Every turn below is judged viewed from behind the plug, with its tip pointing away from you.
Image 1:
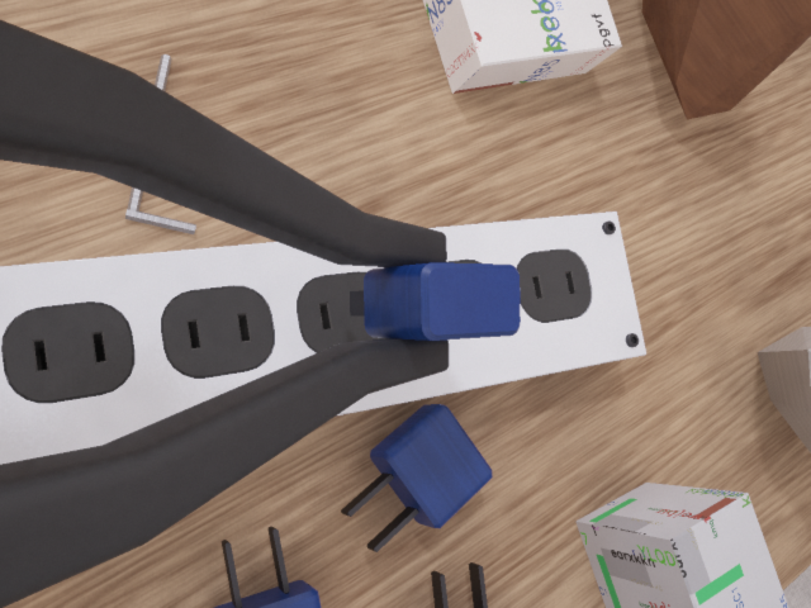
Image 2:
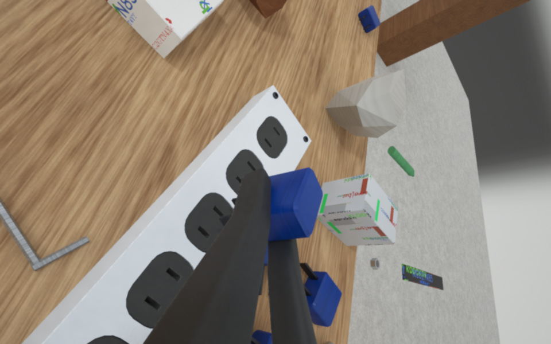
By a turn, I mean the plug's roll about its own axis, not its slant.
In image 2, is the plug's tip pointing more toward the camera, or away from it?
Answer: away
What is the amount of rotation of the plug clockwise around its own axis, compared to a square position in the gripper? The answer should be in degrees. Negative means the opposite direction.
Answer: 0.0
